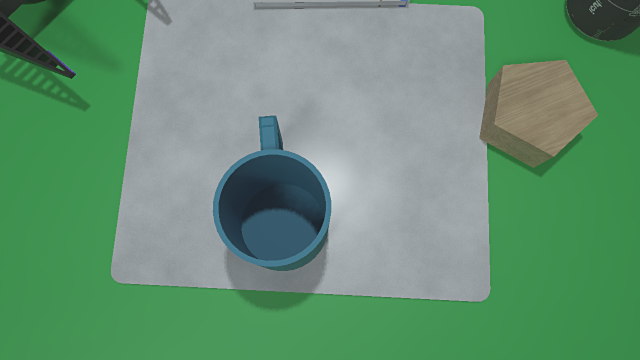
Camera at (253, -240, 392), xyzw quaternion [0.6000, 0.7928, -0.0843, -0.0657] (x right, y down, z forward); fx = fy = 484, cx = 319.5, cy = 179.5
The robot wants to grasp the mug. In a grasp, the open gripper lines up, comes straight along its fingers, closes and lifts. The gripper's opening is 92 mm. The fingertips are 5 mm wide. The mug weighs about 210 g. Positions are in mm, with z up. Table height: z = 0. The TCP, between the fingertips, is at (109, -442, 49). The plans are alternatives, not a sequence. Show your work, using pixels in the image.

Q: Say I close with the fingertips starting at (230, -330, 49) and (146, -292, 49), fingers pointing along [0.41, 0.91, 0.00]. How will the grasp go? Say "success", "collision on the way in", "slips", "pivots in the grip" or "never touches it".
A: Open fingertips: (205, 219) and (289, 124)
Their height above the table: 49 mm
Way in: clear.
The fingers overlap it by 11 mm from their tips.
Width at the pads: 13 mm
Once gripped, the pads press on it head-on.
Weight: about 210 g
Center of mass: (278, 209)
The pads can hold that.
Answer: success

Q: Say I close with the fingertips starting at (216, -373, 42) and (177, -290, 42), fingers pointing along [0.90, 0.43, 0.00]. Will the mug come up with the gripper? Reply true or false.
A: Open fingertips: (157, 186) and (281, 166)
Their height above the table: 42 mm
Way in: a finger hits the mug at (276, 135).
Answer: false
